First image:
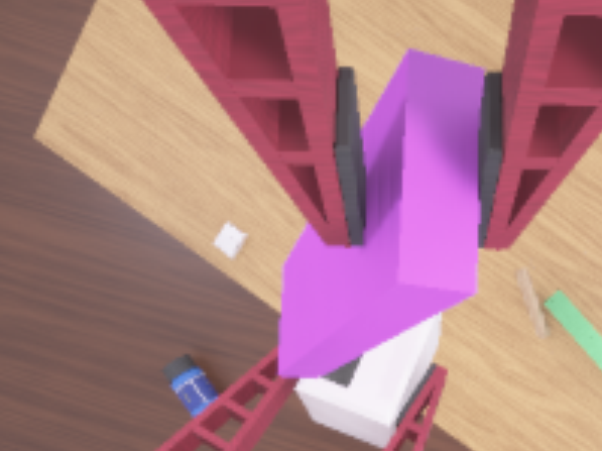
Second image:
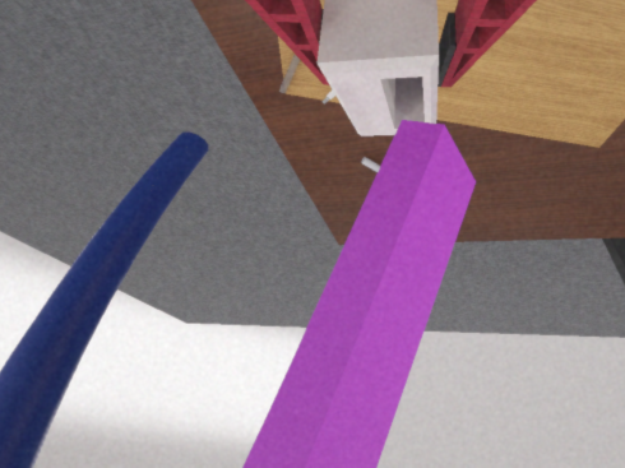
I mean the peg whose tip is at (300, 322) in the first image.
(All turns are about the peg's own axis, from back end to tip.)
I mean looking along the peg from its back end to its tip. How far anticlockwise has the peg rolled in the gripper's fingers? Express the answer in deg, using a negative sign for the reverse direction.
-2
